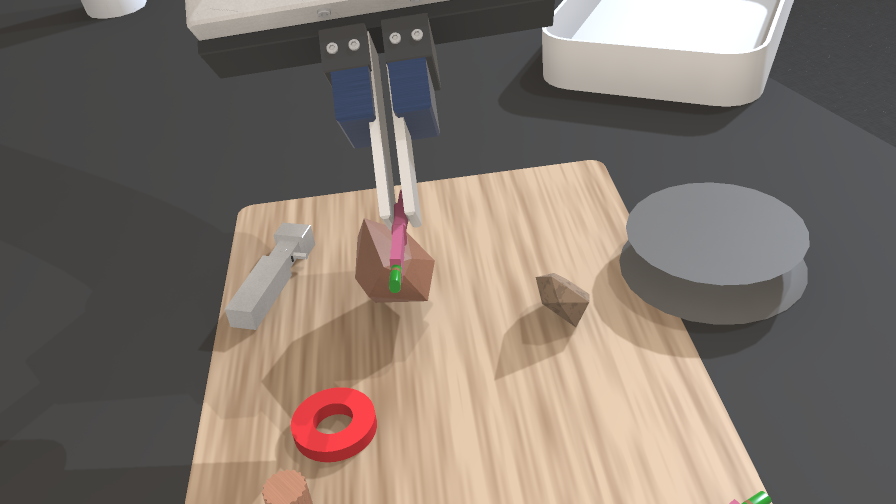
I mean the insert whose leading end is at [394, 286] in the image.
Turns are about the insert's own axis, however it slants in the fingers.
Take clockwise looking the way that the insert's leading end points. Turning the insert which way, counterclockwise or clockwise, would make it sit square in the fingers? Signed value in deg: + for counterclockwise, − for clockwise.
-6
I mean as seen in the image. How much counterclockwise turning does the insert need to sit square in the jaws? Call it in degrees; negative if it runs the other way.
6
